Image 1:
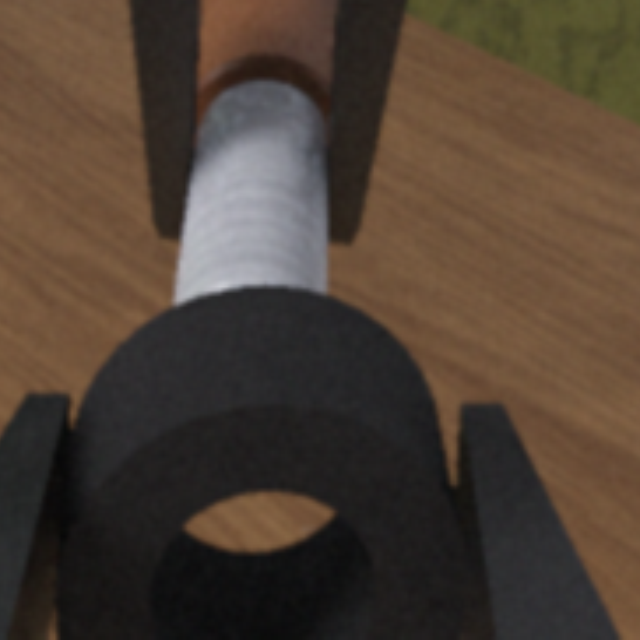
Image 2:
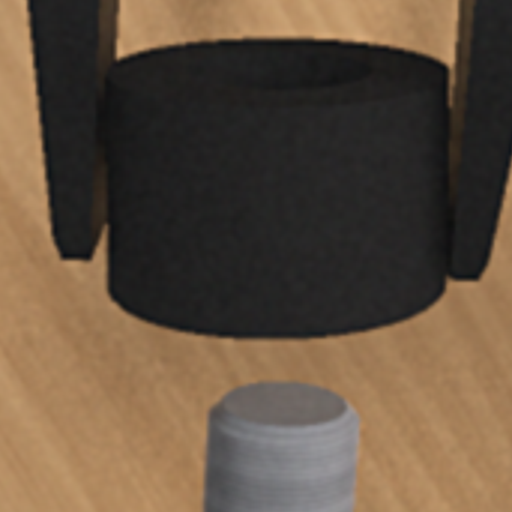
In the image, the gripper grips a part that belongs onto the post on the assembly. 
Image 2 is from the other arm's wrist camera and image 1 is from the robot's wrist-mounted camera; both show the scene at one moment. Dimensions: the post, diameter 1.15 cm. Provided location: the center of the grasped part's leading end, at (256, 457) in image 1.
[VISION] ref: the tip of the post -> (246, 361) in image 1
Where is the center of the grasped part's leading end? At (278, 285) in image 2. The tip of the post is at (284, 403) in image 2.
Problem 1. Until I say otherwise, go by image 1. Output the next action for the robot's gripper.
Swing the part's tail end 3.2 degrees left, pivoting on its leading end. Shift the part 1.1 mm left and 2.8 mm towards the camera. Then push it straight on.

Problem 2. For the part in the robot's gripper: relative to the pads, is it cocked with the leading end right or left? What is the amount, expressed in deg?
Left, 3.2 degrees
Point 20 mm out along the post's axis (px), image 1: (236, 510)
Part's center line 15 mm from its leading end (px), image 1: (262, 580)
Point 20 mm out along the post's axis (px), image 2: (301, 145)
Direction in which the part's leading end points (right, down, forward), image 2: [-0.02, 0.99, 0.16]
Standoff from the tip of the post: 8.2 mm
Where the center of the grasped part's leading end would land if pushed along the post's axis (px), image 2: (271, 389)
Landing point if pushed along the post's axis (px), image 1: (259, 398)
